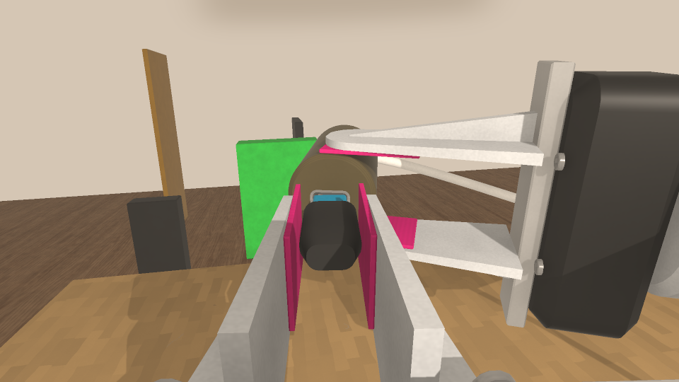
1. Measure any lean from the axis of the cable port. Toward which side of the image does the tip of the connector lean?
Left

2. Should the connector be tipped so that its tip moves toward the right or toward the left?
Its tip should move toward the right.

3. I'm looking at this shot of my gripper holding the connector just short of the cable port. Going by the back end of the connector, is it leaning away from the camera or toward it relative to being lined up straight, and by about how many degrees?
Toward the camera, 2°

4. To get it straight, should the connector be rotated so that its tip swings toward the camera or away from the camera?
Toward the camera
